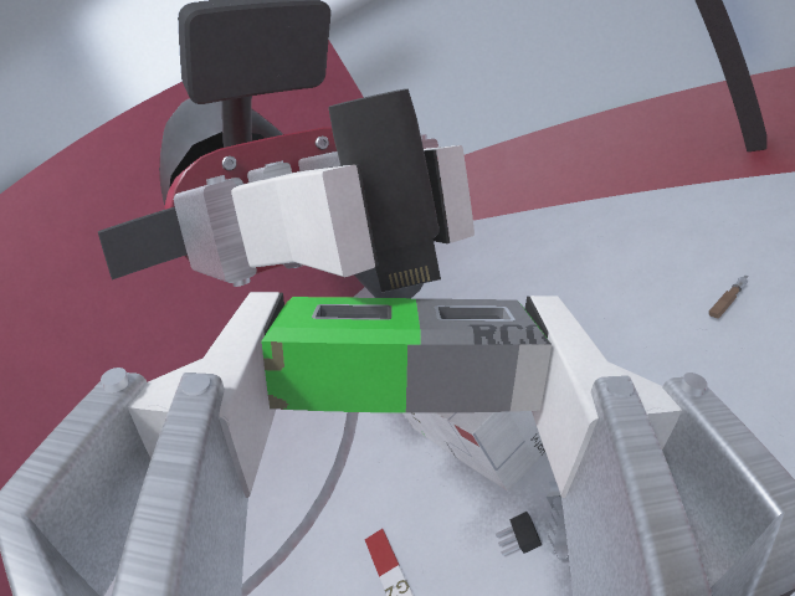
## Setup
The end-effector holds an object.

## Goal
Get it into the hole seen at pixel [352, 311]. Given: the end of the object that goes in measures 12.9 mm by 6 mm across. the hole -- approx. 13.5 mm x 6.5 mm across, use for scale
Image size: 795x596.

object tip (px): (410, 280)
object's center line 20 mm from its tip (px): (390, 193)
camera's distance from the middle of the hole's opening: 8.7 cm
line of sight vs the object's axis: 64 degrees
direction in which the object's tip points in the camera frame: [0.21, 0.86, 0.47]
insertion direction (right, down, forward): [-0.02, 0.94, 0.33]
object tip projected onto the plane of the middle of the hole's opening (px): (410, 290)
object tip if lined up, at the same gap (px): (352, 301)

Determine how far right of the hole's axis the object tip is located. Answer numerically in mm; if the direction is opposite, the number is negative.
11.7

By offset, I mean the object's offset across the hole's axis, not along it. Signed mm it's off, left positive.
-11.7 mm

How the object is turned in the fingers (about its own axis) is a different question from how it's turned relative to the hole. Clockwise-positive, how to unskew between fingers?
-29°

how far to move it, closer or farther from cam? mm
closer, 13.8 mm

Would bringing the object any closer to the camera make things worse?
No

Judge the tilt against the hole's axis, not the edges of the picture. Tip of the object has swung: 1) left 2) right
2

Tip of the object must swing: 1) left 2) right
1

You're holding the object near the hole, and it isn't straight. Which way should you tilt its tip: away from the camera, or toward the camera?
toward
